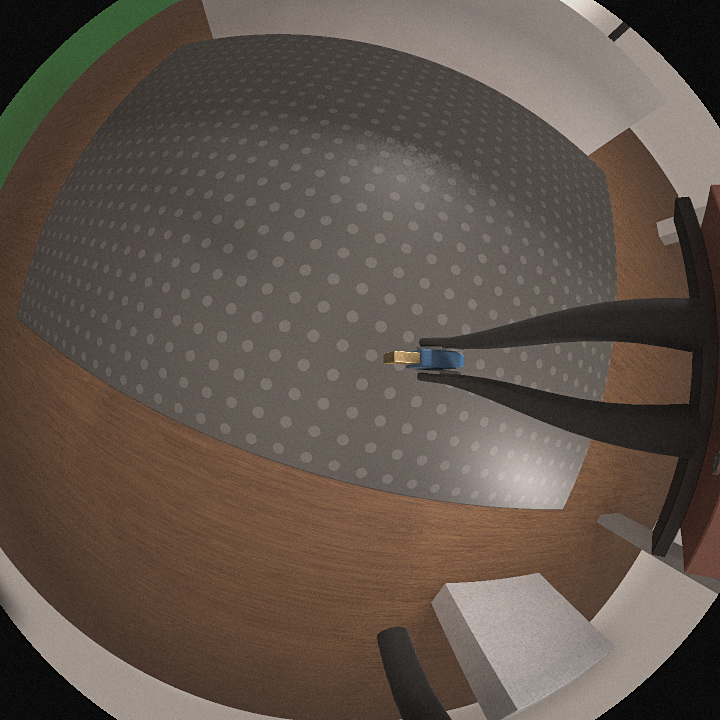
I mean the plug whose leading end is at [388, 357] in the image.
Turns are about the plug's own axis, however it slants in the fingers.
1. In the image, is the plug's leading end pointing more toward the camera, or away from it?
Toward
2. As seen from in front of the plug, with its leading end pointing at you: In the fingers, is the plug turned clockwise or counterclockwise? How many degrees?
Counterclockwise, 6 degrees
